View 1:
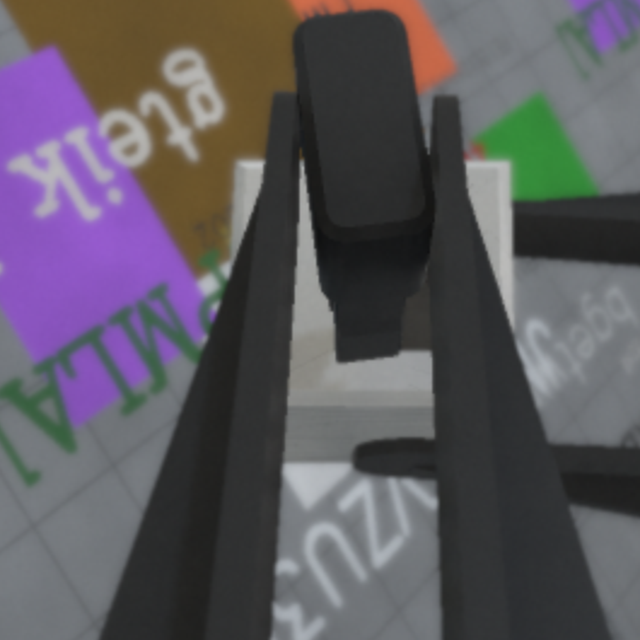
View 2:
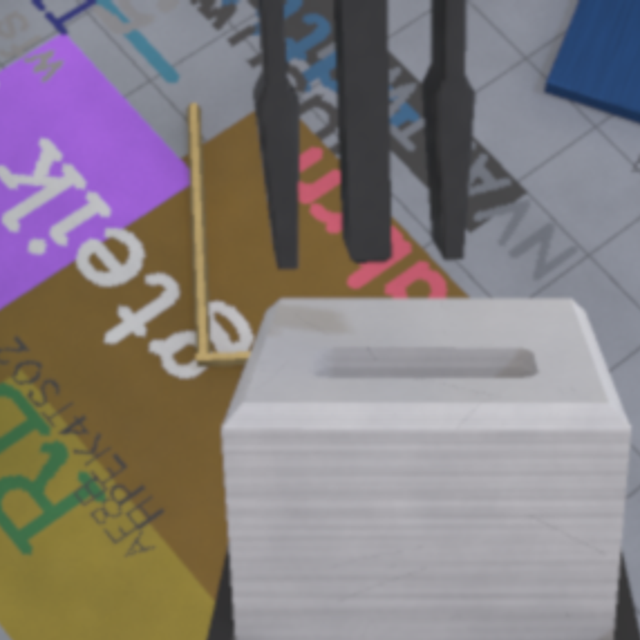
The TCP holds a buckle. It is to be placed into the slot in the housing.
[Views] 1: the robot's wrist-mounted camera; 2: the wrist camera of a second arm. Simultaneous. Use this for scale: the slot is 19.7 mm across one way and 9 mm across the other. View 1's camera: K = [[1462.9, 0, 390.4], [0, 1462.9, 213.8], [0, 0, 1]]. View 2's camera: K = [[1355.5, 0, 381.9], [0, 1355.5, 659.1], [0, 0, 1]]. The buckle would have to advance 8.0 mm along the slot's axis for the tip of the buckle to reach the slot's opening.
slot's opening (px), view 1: (411, 276)
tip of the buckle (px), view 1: (359, 294)
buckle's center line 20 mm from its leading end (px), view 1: (360, 235)
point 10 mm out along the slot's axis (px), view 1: (411, 247)
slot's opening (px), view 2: (423, 362)
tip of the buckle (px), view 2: (366, 253)
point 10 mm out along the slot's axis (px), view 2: (424, 245)
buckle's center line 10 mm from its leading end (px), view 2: (363, 134)
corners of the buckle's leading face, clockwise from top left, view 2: (272, 247), (450, 236), (464, 259), (277, 270)
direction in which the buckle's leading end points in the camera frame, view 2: [0.02, 0.85, 0.53]
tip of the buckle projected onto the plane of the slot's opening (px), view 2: (367, 342)
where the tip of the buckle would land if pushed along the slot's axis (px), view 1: (361, 315)
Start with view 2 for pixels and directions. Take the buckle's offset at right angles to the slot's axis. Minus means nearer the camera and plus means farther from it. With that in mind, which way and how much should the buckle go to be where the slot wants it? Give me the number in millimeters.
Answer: -6.3 mm
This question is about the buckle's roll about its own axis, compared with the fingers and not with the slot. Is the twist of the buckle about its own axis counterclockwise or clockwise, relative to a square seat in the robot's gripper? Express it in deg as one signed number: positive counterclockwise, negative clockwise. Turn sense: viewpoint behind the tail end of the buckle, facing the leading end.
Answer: 9
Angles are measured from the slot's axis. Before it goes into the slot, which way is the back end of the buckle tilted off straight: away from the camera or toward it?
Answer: The back end is tilted 3° toward the camera.
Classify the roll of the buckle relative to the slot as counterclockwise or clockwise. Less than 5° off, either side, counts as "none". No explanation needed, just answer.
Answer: counterclockwise
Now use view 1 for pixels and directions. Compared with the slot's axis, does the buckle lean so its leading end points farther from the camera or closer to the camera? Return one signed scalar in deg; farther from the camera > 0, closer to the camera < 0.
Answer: 1
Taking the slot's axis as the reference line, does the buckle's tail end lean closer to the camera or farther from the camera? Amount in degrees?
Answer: 1° closer
